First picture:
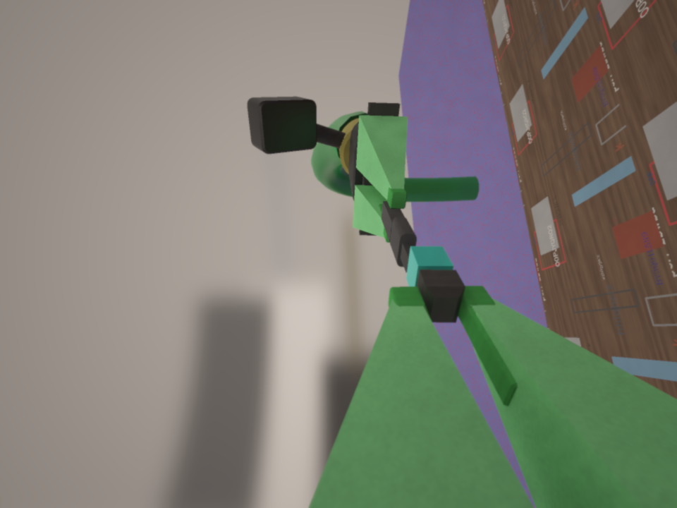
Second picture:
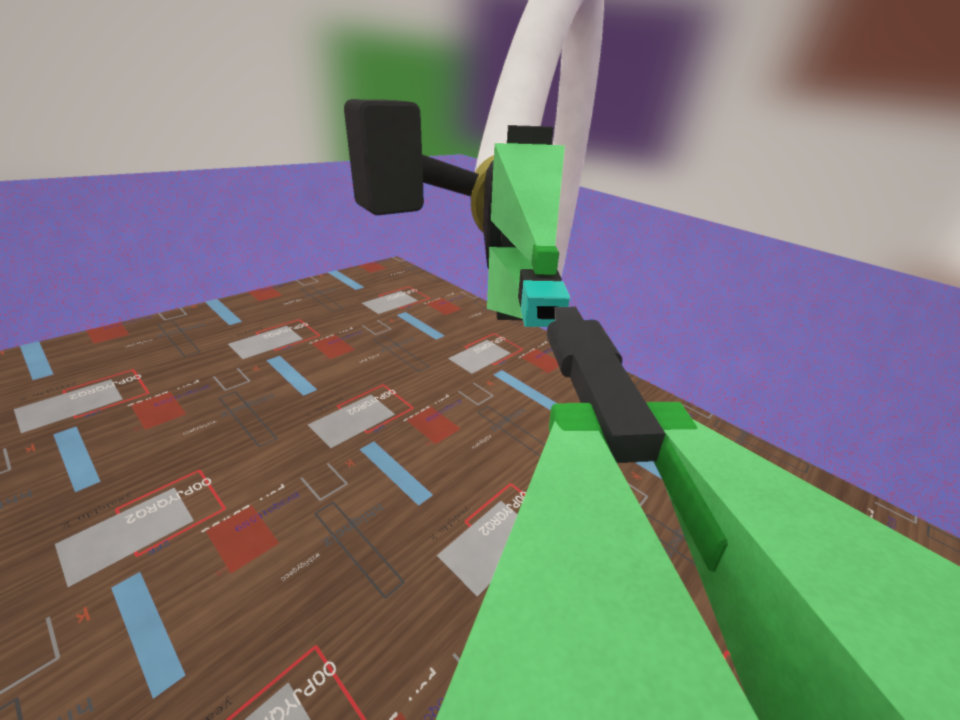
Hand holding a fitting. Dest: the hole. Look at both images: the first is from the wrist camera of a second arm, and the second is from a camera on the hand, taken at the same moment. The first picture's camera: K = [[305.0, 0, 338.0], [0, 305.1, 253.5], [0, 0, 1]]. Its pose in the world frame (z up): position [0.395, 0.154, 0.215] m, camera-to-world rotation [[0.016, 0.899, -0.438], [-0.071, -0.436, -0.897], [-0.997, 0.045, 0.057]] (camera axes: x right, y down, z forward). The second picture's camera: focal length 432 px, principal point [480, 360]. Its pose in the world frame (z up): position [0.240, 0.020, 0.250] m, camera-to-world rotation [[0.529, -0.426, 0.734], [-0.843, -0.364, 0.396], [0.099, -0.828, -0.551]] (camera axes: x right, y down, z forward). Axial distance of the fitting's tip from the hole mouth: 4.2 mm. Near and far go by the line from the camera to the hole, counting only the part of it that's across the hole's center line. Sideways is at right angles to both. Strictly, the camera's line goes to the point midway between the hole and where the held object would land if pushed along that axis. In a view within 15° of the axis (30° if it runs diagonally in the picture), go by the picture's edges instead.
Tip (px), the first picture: [413, 265]
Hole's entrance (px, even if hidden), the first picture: [423, 262]
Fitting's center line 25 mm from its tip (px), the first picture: [399, 235]
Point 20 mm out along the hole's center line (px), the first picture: [412, 234]
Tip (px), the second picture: [564, 313]
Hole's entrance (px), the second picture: [547, 312]
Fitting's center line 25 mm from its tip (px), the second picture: [587, 357]
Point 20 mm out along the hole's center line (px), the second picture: [558, 347]
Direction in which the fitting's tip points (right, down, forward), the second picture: [-0.06, -0.53, 0.85]
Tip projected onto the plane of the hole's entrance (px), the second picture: [561, 306]
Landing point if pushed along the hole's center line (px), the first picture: [415, 272]
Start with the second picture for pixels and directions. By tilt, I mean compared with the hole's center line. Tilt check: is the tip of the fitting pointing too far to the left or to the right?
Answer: left
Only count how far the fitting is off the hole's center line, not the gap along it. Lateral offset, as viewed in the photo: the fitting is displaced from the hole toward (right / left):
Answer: Right
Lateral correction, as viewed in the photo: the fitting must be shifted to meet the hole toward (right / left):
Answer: Left
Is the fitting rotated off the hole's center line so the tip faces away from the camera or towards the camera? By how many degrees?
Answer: 0°
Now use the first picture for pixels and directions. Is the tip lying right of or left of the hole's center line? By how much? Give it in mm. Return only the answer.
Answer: 3.7 mm left
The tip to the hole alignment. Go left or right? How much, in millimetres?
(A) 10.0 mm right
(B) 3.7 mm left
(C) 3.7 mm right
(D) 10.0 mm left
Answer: C
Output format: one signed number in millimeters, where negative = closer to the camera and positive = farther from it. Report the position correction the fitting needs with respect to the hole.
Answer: -2.8
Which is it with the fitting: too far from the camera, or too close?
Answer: Too far from the camera, 2.8 mm.
